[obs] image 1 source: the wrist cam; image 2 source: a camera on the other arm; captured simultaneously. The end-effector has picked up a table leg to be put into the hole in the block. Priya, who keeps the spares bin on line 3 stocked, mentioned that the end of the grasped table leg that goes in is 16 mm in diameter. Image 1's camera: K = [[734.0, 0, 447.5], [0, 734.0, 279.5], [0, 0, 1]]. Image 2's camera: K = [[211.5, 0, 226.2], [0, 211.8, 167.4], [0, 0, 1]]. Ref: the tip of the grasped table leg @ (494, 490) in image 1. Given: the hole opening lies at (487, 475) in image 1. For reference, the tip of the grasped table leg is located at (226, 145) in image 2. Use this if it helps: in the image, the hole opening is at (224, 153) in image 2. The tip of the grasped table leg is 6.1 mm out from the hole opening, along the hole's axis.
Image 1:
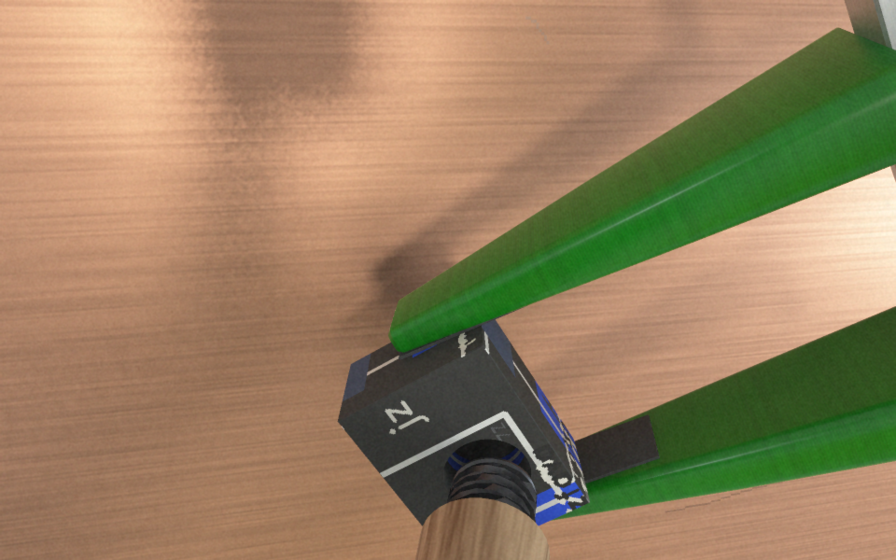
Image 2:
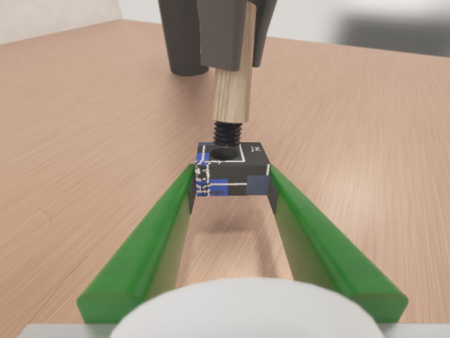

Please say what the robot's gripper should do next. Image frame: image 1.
Tilt the table leg's tail end 10.0 degrees right, pivoting on its tip. Move the table leg 1 mm left and 2 mm away from the camera. Then guide it straight in.
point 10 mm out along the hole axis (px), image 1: (490, 512)
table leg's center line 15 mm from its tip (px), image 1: (483, 552)
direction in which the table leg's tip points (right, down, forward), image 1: [0.17, -0.41, 0.90]
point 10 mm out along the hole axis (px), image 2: (224, 137)
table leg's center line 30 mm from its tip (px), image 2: (231, 88)
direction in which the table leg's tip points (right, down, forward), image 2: [-0.10, 0.93, 0.36]
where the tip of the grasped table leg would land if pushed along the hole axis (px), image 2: (226, 155)
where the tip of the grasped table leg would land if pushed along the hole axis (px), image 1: (492, 468)
